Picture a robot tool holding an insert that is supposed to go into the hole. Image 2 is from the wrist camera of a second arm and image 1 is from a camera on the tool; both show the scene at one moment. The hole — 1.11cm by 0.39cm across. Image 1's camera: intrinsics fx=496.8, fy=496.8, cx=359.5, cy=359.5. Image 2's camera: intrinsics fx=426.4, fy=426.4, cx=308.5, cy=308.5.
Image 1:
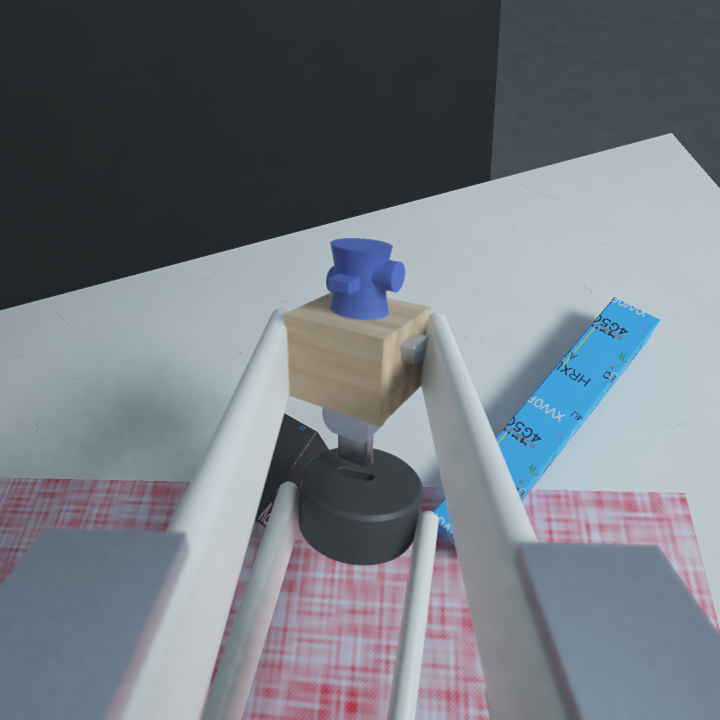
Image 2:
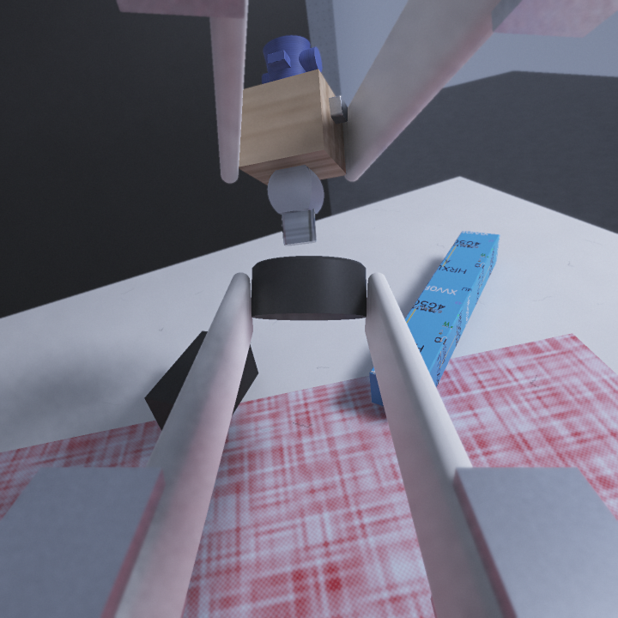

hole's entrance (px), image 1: (355, 473)
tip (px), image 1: (354, 459)
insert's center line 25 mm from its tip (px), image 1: (357, 381)
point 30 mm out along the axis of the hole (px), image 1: (366, 381)
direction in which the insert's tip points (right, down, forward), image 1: [-0.03, 0.90, 0.43]
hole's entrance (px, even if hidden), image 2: (300, 267)
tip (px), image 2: (299, 243)
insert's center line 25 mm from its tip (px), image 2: (294, 163)
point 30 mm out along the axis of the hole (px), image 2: (301, 175)
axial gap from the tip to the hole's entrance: 7 mm
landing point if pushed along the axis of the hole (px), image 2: (299, 265)
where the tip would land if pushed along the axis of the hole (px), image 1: (352, 479)
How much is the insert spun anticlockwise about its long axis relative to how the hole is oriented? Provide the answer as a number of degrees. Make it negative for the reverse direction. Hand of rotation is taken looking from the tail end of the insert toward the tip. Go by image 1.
-20
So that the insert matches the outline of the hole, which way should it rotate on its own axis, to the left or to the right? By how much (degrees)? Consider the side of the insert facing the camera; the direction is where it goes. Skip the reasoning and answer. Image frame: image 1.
20 degrees right
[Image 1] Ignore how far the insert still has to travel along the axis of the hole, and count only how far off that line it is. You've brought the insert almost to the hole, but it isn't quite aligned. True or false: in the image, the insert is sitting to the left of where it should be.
True
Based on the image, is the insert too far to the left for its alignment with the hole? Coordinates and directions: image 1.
Yes
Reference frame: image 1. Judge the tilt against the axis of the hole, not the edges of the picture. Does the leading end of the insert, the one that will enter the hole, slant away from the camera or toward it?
away
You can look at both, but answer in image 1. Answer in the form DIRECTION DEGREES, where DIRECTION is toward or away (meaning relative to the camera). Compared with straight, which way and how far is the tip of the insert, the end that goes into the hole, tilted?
away 4
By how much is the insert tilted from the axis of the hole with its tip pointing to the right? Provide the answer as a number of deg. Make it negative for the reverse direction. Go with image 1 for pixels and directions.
4
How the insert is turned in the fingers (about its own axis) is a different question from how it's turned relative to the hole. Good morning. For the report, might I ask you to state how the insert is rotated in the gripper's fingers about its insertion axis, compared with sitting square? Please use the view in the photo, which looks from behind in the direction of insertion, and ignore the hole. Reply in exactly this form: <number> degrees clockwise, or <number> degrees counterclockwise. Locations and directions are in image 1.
30 degrees clockwise
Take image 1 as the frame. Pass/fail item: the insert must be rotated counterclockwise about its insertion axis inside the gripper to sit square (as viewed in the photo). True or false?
True
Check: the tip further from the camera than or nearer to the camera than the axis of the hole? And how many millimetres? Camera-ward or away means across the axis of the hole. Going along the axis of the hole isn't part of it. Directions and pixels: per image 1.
3 mm nearer
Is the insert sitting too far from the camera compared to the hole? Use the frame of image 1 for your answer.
No
